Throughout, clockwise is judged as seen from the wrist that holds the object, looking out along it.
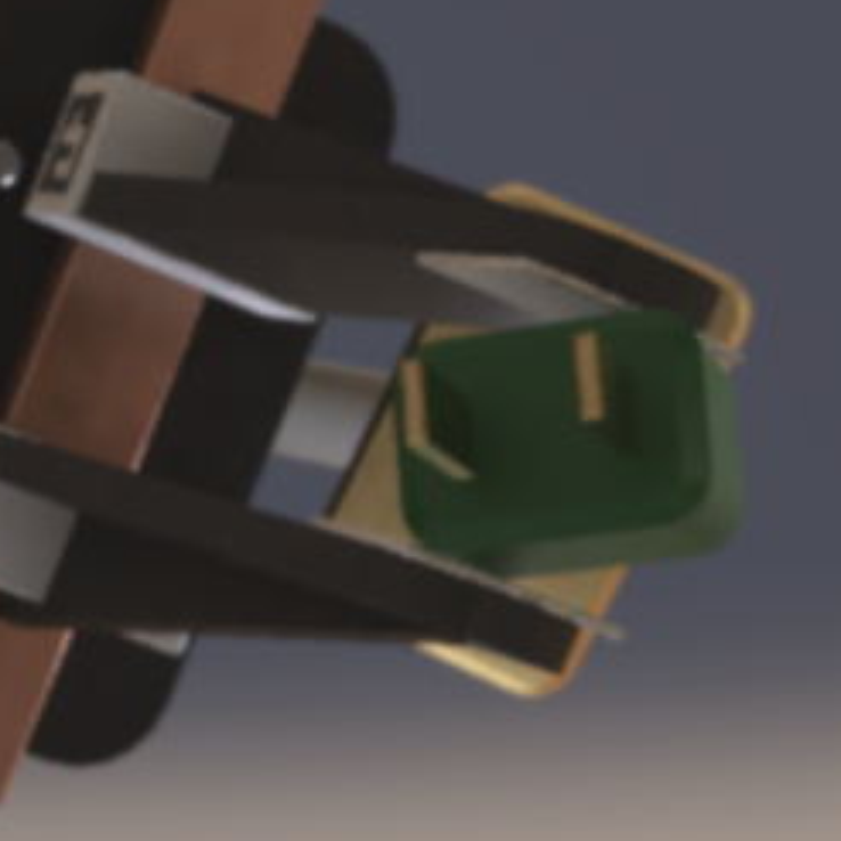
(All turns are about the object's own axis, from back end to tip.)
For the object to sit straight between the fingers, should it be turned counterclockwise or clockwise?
Counterclockwise
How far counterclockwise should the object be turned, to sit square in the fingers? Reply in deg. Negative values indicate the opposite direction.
27
